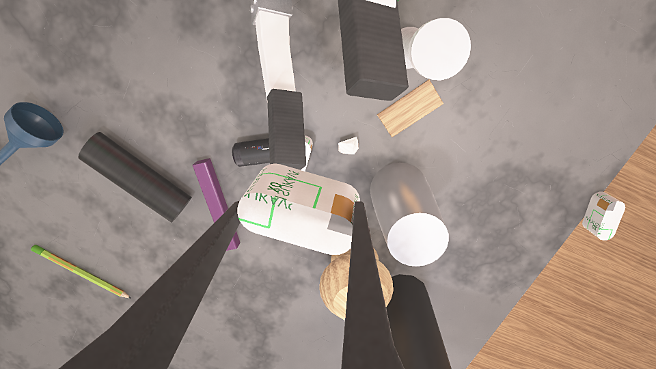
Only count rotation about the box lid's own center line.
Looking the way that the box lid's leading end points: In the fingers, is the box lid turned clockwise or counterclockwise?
Clockwise
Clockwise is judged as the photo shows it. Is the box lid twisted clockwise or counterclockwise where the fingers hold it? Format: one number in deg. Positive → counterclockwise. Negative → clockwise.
-17
